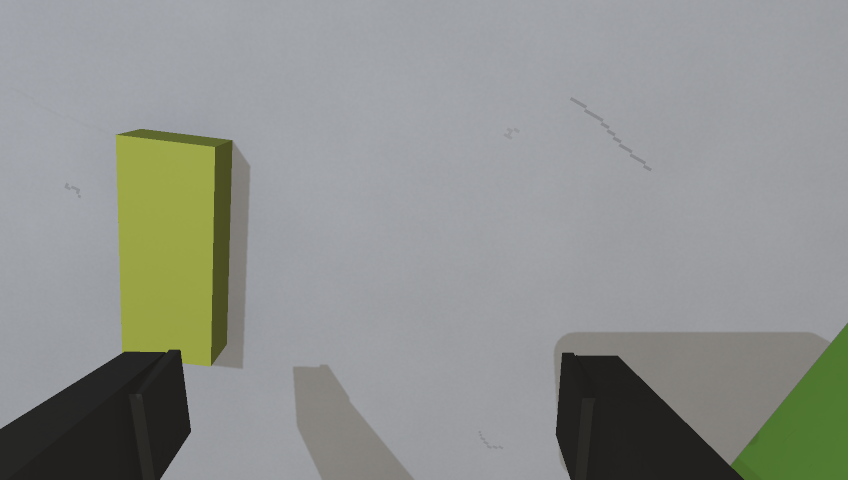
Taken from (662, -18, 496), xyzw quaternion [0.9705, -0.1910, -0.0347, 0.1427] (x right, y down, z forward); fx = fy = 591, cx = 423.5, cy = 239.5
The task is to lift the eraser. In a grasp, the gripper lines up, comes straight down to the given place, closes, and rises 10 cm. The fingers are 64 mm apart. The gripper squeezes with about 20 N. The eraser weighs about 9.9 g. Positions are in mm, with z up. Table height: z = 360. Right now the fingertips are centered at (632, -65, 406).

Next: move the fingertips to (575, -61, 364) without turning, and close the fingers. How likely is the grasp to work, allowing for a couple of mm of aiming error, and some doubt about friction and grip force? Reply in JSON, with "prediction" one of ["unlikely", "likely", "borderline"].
{"prediction": "borderline"}

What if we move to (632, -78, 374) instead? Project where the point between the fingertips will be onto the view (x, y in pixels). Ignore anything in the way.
(409, 366)
